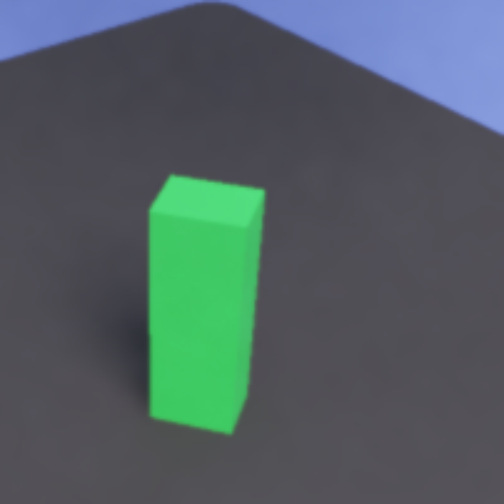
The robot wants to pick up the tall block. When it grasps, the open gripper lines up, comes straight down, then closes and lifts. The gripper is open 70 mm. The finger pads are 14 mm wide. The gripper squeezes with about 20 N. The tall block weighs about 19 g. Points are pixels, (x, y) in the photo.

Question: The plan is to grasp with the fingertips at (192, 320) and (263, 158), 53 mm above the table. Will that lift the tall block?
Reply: Yes
